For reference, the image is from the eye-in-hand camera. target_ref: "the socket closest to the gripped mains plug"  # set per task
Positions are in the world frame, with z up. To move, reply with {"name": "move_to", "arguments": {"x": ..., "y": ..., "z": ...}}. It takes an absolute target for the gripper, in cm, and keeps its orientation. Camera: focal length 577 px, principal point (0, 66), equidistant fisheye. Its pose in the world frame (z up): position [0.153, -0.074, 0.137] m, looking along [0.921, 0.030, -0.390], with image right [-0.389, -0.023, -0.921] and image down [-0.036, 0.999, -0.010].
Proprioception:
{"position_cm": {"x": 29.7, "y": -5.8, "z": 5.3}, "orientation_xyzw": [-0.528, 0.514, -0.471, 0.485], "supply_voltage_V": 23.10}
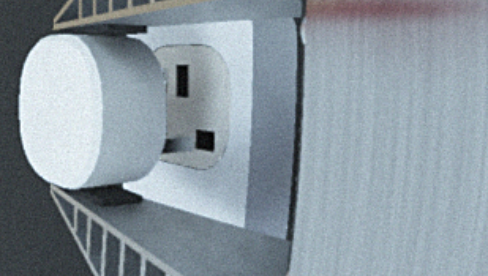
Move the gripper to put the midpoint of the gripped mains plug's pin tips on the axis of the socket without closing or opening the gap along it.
{"name": "move_to", "arguments": {"x": 29.7, "y": -5.8, "z": 5.3}}
